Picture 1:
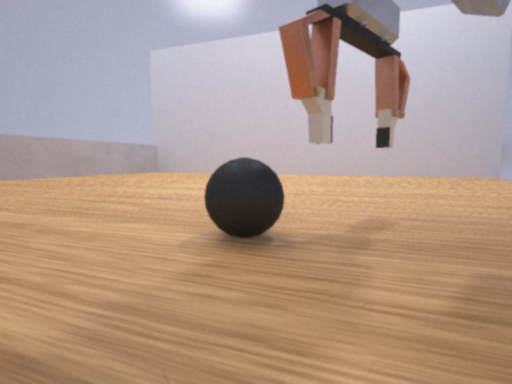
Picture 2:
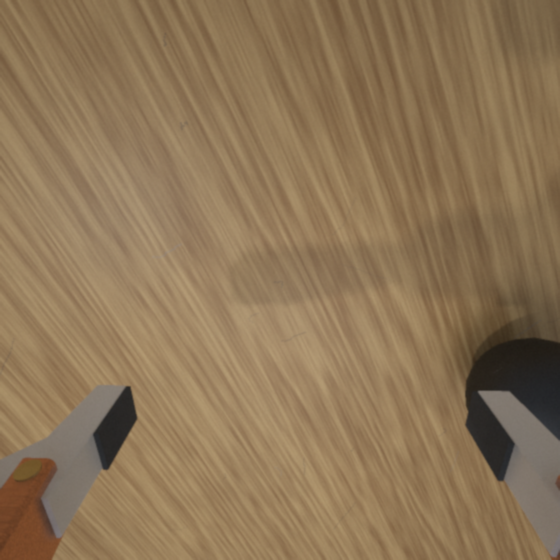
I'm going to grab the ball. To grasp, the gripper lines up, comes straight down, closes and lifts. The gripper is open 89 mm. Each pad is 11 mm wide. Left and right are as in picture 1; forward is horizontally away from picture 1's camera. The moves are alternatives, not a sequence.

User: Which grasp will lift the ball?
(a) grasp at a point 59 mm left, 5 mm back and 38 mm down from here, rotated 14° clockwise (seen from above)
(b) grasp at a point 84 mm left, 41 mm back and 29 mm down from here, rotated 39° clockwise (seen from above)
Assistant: (b)
